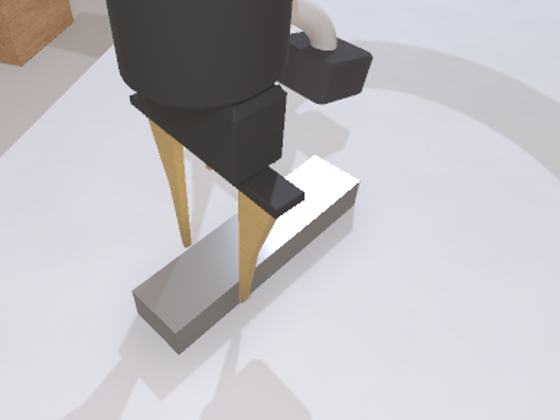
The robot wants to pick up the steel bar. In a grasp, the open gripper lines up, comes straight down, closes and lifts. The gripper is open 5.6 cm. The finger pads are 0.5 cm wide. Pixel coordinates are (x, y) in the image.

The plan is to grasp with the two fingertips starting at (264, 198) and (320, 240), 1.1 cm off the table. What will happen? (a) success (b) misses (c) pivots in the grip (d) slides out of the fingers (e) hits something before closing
c
